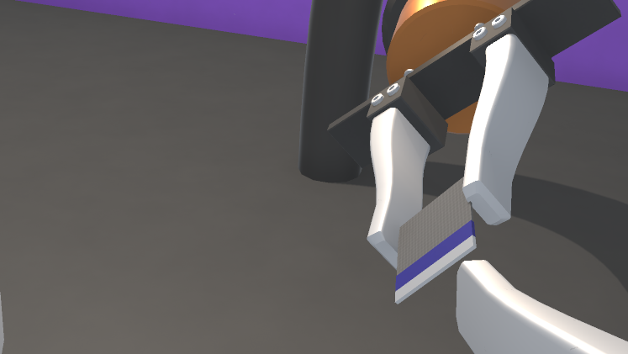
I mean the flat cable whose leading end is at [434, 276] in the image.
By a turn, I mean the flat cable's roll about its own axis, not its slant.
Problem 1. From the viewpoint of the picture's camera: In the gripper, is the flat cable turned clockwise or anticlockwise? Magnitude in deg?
8° anticlockwise
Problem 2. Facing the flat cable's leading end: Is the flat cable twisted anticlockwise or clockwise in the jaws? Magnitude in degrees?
8° anticlockwise
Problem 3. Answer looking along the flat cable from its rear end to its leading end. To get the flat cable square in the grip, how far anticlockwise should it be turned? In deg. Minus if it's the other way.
8
